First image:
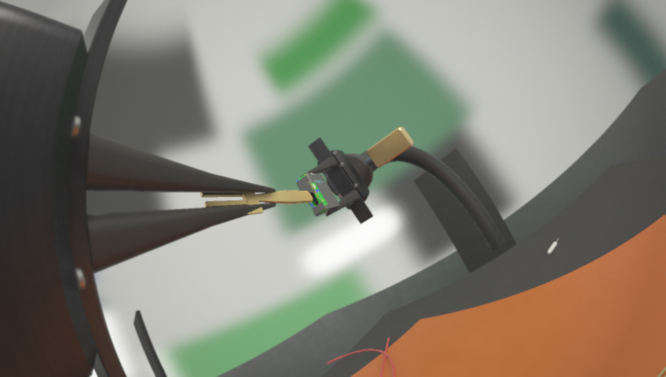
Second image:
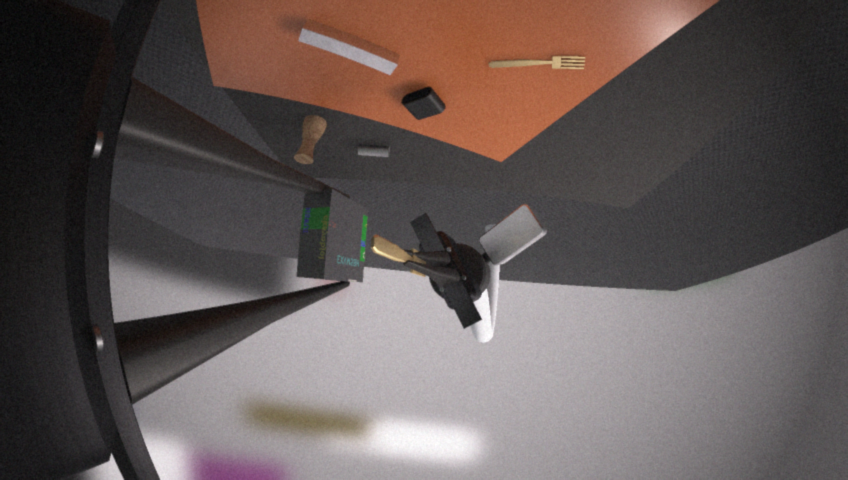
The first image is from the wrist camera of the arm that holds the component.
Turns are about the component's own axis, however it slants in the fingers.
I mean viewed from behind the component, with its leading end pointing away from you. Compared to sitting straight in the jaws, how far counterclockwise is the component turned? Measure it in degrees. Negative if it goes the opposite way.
29
